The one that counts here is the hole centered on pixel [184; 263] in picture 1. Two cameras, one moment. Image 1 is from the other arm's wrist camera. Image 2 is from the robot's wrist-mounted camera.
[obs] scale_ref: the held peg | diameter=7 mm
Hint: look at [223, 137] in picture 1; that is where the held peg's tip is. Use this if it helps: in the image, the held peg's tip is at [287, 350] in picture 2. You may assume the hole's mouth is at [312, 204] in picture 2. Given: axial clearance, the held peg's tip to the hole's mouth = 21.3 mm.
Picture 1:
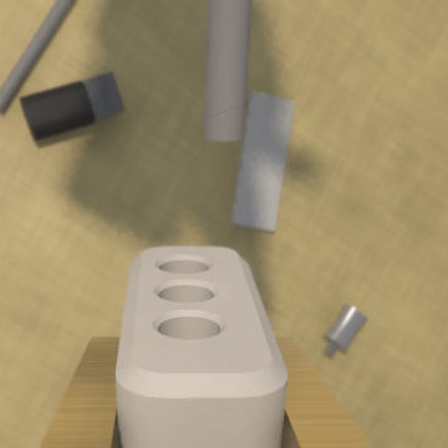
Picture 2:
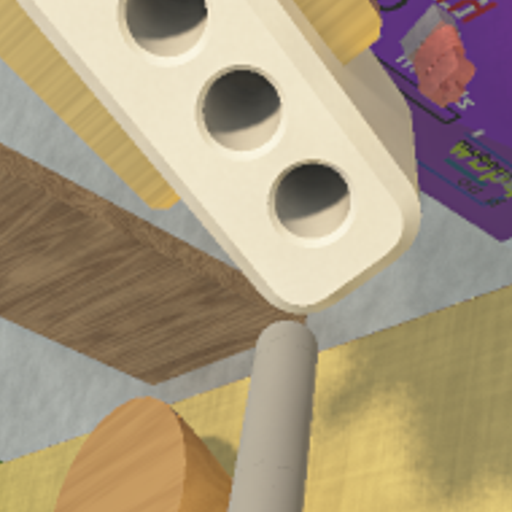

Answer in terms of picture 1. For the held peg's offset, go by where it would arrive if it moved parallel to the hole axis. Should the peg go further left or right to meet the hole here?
left

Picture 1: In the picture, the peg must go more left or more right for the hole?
More left

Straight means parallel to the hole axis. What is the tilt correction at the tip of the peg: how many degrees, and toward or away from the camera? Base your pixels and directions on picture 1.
2° toward the camera

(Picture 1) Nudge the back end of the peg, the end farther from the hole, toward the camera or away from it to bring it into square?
Away from it

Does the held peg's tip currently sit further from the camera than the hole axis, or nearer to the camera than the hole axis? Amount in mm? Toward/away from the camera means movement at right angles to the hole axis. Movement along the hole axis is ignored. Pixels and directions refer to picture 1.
5.4 mm further

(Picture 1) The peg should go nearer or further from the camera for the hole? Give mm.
Nearer, 5.4 mm.

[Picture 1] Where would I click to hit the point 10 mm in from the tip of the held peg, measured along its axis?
[226, 74]

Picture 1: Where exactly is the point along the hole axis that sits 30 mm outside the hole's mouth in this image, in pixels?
[186, 84]

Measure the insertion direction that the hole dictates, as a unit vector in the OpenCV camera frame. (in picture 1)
[0.00, 0.88, 0.48]

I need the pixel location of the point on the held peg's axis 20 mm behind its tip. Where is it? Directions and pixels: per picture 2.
[275, 437]

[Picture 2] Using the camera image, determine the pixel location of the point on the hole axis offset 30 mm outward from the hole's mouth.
[306, 317]

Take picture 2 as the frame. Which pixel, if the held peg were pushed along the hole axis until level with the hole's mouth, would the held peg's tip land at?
[292, 269]

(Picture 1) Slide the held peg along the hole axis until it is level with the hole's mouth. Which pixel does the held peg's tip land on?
[218, 255]

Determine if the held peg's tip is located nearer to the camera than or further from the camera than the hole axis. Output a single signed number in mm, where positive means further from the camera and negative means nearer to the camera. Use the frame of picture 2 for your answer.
8.2

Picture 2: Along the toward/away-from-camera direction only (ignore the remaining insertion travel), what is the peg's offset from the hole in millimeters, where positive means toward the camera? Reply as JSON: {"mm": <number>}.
{"mm": -8.2}
